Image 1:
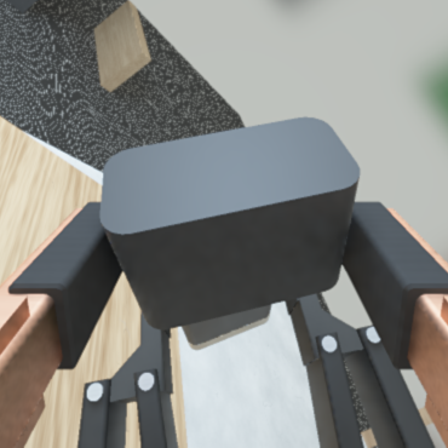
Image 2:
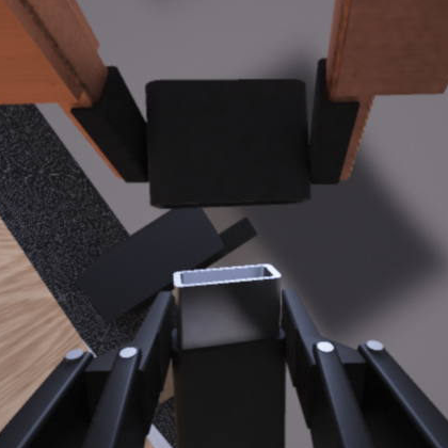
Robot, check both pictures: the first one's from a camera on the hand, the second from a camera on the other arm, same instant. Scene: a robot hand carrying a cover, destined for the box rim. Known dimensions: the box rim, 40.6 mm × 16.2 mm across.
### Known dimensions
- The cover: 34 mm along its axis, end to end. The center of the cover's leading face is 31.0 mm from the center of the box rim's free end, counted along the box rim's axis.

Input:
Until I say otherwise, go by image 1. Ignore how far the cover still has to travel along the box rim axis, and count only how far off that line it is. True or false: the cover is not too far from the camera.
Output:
True
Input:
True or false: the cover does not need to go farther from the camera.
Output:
False
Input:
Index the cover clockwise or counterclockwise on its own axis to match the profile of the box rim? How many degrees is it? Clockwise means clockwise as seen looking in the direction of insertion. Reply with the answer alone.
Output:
8° counterclockwise
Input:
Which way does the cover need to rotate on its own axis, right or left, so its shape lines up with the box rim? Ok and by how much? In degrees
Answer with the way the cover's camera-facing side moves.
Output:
8° right
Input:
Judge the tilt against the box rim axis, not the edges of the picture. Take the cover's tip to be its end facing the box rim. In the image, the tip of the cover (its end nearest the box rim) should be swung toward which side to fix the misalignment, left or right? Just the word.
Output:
left
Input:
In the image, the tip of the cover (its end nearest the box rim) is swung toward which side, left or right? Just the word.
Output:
right
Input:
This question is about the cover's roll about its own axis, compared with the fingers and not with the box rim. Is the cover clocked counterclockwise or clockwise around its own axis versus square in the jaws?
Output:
Counterclockwise
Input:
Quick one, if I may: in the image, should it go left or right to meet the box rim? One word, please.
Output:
left
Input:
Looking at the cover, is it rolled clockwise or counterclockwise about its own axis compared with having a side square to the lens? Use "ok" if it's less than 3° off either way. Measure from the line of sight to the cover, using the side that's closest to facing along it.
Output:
Counterclockwise
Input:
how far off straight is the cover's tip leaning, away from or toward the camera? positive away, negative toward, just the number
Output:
-12°
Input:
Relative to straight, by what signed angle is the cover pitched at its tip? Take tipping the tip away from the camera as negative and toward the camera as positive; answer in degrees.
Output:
+12°
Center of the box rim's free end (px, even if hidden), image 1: [219, 238]
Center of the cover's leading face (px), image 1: [238, 268]
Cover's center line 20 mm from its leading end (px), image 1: [232, 214]
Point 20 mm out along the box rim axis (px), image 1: [216, 209]
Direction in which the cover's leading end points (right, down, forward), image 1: [0.07, 0.76, 0.64]
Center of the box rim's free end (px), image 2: [226, 274]
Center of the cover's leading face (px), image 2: [231, 204]
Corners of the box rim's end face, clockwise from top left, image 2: [173, 272], [269, 264], [282, 276], [174, 286]
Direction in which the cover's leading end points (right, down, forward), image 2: [0.04, 1.00, -0.01]
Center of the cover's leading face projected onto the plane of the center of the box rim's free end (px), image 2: [233, 299]
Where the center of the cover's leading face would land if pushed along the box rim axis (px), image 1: [238, 306]
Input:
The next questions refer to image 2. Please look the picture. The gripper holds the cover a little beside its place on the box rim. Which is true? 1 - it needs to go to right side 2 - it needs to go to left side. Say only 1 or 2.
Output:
2
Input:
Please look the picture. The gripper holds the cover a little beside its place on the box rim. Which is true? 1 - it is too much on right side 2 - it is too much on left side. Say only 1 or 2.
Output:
1
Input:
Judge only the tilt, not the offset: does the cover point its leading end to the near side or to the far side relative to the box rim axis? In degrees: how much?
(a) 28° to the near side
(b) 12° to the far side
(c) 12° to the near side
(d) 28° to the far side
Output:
c
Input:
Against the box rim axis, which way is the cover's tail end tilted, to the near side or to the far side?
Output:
Far side
